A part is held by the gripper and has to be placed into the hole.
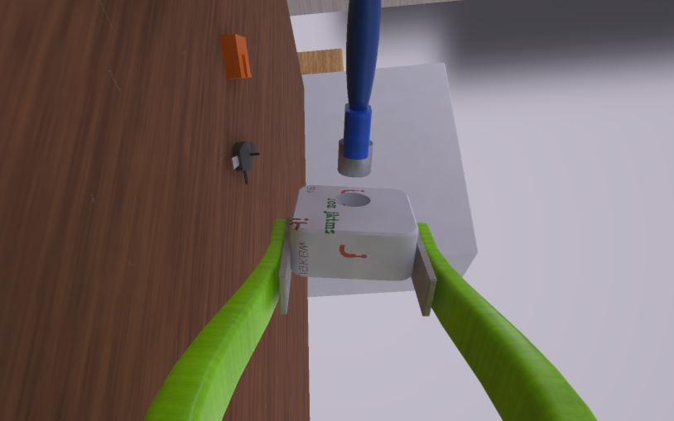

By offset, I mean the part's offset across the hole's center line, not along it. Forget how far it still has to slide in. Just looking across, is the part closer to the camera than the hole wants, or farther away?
closer
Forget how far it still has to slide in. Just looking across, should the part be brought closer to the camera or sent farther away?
farther away
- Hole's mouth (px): [352, 199]
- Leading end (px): [354, 172]
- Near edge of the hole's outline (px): [352, 206]
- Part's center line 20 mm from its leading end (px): [358, 106]
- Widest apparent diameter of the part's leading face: 31 px
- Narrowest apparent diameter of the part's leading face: 11 px
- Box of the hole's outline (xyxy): [334, 192, 370, 206]
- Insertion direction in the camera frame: [-0.04, 0.87, 0.49]
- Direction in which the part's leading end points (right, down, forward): [-0.04, 0.87, 0.49]
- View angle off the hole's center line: 67°
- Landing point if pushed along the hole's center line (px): [352, 202]
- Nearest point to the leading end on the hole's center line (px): [354, 169]
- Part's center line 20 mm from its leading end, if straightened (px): [358, 106]
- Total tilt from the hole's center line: 0°
